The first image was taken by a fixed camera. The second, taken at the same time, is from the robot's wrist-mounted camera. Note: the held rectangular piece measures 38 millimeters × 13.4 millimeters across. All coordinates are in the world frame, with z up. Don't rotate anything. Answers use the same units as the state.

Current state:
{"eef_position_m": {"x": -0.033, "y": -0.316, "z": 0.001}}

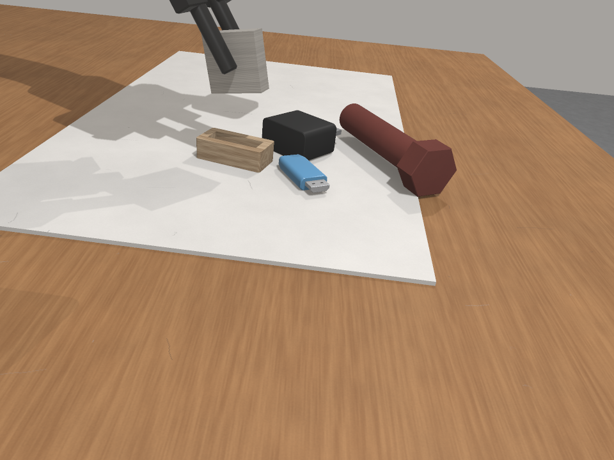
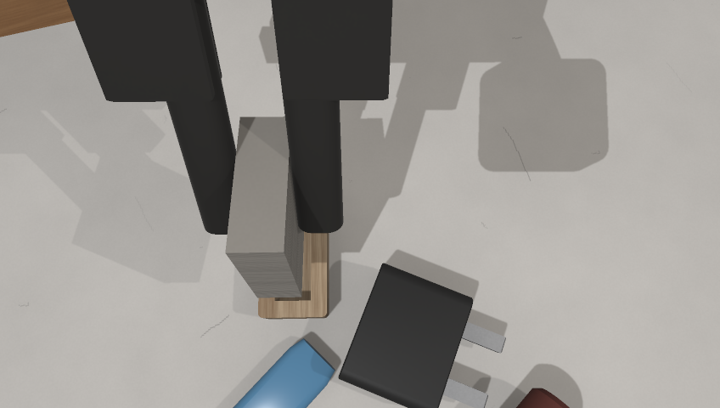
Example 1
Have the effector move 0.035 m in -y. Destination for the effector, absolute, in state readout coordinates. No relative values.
{"x": -0.033, "y": -0.351, "z": 0.001}
